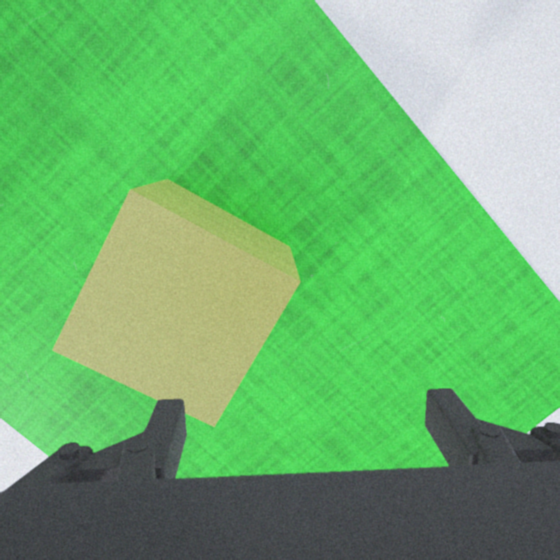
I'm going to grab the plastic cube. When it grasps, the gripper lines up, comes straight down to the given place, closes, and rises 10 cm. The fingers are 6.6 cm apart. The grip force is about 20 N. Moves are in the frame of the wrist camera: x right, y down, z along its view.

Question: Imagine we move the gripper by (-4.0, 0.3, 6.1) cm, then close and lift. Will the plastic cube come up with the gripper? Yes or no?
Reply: No

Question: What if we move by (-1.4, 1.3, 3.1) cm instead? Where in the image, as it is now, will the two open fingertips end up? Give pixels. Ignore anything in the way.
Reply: (161, 431) and (356, 423)

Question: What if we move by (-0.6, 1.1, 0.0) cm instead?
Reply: (162, 456) and (401, 445)
